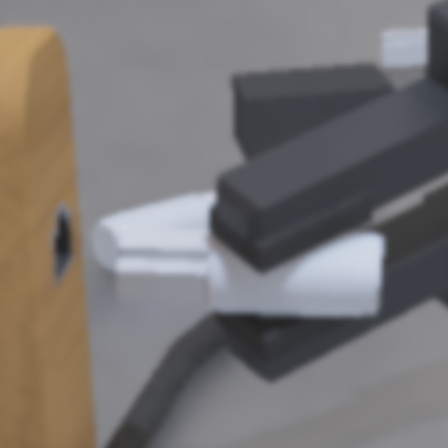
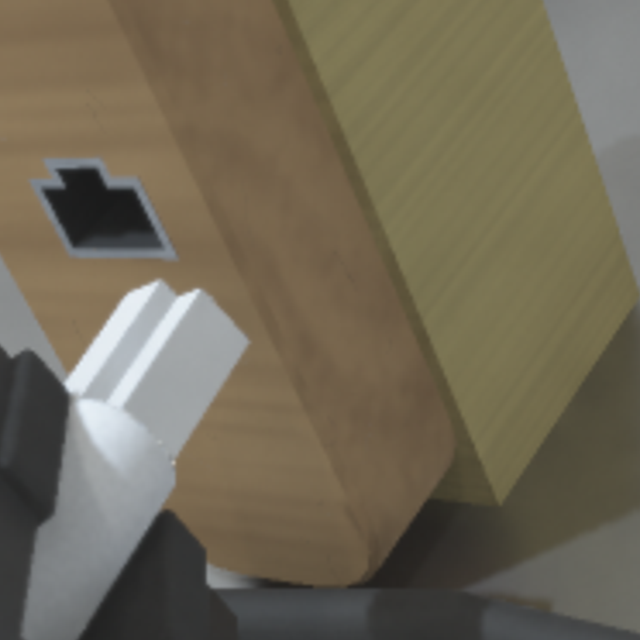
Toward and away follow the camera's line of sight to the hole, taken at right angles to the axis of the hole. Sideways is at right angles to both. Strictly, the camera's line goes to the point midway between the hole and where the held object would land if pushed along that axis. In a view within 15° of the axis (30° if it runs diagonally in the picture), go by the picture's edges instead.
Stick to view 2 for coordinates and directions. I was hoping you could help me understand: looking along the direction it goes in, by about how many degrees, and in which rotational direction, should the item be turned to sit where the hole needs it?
18° clockwise
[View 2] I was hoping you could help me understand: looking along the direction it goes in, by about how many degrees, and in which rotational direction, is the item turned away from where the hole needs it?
18° counterclockwise
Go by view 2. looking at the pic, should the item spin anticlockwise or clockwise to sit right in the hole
clockwise
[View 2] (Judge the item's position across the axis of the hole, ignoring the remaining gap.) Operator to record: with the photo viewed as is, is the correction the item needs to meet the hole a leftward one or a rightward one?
Leftward
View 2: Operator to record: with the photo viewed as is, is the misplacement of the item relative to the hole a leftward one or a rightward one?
Rightward
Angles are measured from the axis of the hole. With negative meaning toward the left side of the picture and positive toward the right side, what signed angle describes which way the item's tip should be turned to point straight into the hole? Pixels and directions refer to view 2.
+5°
